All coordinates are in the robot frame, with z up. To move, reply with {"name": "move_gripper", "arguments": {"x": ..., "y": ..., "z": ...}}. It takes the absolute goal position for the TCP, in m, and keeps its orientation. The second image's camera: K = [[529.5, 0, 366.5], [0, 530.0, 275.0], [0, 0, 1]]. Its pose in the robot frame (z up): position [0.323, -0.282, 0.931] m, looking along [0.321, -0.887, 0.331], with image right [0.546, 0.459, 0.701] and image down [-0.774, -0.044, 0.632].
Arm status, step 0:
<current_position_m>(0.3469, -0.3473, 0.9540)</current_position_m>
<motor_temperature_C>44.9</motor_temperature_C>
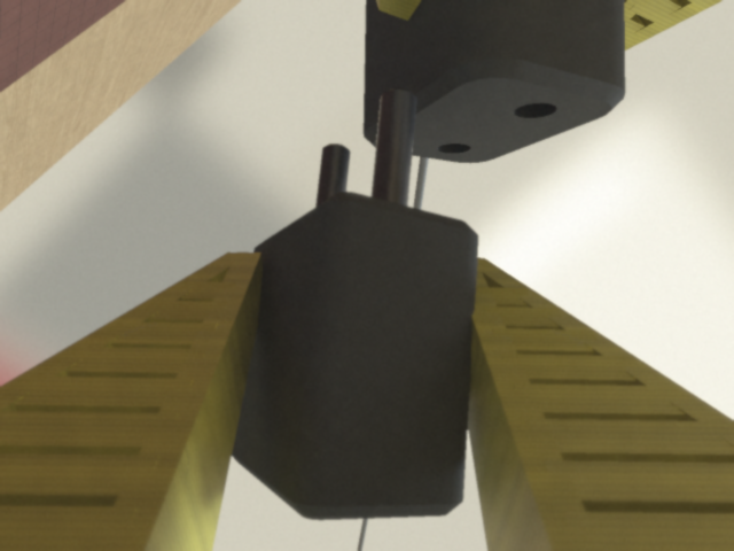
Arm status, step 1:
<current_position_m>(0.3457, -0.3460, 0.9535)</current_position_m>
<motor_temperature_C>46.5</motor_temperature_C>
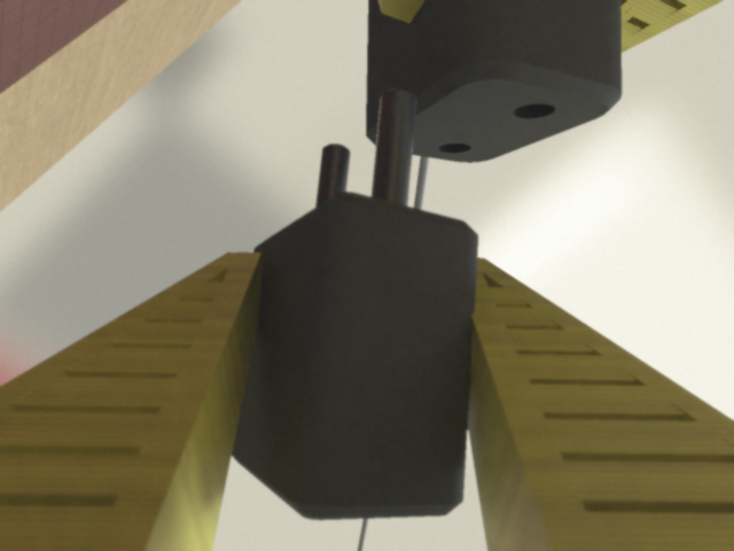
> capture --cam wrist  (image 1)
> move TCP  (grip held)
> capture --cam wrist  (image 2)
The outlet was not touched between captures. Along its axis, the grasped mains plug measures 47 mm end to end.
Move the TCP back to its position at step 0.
{"name": "move_gripper", "arguments": {"x": 0.3469, "y": -0.3473, "z": 0.9540}}

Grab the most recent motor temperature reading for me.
46.5 C
